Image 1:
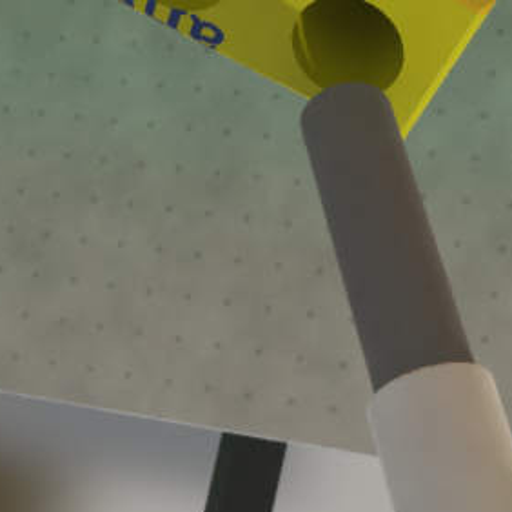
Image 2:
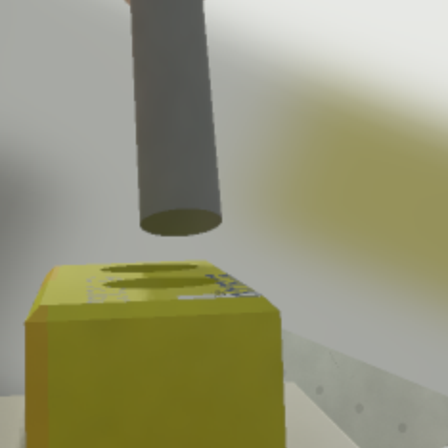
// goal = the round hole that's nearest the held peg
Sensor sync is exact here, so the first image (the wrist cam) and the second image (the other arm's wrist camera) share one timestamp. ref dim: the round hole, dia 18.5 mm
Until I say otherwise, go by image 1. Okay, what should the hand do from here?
Tilt the held peg's tail end 21 degrees left and 6 degrees towards the camera, pivoting on its tip. Move the held peg 0.002 m left and 0.007 m towards the camera. Then guide it straight in.
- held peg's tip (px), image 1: (346, 118)
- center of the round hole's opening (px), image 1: (348, 49)
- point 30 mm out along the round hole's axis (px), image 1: (325, 173)
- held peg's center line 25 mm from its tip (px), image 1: (383, 241)
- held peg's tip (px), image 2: (181, 223)
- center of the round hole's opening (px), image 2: (149, 268)
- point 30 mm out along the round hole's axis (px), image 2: (145, 107)
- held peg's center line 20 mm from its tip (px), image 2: (174, 128)
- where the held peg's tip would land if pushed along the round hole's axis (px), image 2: (182, 265)
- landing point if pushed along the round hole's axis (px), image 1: (351, 88)
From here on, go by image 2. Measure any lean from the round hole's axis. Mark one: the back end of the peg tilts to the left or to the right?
left
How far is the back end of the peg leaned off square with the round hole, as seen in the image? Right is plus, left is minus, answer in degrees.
-2°
